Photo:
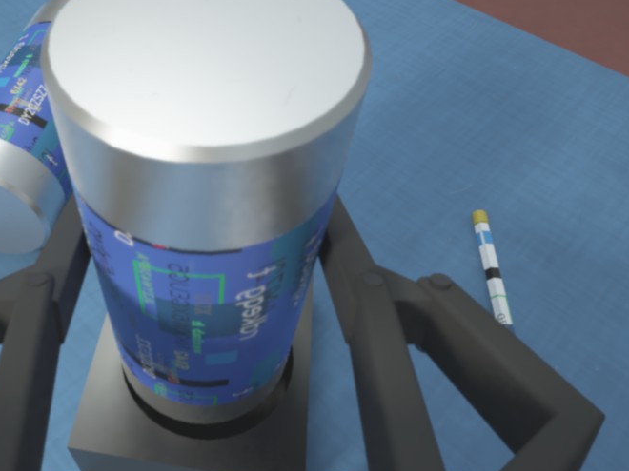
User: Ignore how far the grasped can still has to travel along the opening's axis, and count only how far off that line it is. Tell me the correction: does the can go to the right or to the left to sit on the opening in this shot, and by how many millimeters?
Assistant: To the right, 1 millimeter
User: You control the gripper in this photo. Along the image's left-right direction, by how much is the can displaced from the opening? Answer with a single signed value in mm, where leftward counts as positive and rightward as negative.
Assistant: +1 mm
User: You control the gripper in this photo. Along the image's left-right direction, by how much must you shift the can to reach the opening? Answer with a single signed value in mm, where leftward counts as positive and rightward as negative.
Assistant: -1 mm
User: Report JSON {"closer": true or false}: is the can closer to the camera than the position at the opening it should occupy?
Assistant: {"closer": false}
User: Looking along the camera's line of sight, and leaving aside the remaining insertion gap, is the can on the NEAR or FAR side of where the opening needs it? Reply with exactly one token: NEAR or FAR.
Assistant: FAR
